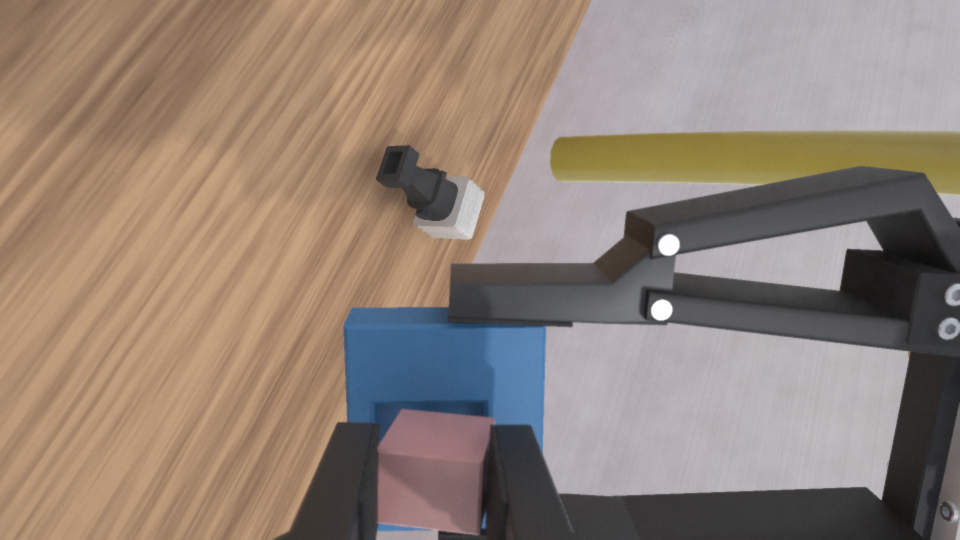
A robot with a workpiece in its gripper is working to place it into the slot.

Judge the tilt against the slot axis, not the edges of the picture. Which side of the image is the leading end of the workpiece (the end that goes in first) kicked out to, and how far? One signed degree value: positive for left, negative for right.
-11°

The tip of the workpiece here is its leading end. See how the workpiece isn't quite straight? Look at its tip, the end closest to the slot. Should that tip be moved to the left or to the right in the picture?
Left

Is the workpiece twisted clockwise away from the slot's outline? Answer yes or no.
Yes

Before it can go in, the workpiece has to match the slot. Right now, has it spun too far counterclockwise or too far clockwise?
clockwise

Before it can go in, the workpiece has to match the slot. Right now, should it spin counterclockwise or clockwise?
counterclockwise

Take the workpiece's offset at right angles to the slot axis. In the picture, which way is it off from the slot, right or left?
right

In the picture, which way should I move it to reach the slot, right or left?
left

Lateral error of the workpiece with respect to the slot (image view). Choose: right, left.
Right

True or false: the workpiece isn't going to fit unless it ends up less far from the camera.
False
